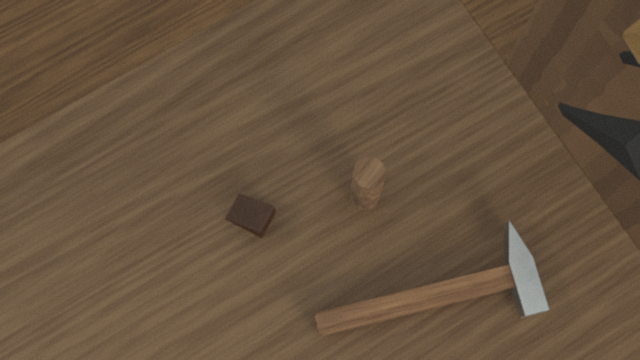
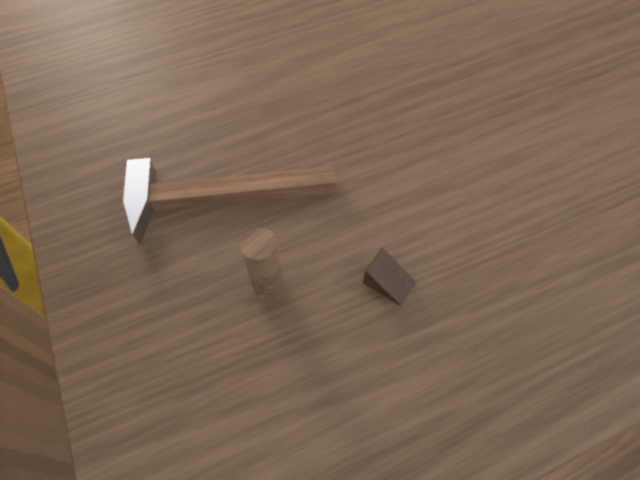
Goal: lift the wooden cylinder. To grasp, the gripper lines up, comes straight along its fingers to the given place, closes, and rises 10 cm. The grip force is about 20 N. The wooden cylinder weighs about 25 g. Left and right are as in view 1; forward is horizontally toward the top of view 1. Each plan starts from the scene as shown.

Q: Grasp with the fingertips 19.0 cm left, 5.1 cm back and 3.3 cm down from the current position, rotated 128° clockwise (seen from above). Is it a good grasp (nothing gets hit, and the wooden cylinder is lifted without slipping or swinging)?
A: No.

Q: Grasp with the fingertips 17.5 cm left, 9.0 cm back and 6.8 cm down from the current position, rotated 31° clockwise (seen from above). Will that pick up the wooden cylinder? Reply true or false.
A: false

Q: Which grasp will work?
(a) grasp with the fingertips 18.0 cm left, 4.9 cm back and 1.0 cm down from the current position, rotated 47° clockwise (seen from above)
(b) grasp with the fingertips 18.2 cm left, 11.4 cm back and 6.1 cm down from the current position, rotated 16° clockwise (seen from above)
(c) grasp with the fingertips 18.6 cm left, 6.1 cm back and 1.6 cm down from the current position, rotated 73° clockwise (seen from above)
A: (c)

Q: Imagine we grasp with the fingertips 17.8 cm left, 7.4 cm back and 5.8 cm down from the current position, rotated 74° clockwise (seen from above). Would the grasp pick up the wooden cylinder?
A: Yes.

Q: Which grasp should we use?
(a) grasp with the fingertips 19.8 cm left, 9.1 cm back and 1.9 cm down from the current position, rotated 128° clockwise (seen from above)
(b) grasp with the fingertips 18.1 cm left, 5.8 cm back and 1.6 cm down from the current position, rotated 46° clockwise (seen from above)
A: (b)

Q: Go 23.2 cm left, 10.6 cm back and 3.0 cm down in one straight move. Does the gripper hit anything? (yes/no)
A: yes

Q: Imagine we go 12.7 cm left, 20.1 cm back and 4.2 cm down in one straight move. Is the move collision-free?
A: Yes.

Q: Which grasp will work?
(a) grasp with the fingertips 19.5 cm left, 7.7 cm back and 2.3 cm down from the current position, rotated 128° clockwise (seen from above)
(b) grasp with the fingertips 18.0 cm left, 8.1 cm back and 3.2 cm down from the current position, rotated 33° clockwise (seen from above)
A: (b)

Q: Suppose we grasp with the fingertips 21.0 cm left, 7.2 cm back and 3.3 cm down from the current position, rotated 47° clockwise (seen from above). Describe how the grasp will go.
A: A finger hits the wooden cylinder on the way in.

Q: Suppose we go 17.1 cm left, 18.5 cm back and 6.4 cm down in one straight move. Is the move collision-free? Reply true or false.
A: false

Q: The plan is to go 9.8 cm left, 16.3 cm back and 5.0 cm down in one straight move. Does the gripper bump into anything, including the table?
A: No.

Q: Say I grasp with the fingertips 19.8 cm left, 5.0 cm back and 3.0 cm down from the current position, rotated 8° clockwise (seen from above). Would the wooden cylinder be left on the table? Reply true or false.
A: false

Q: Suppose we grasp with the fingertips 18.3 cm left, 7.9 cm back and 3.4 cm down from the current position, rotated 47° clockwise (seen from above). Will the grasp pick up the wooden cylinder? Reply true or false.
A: true
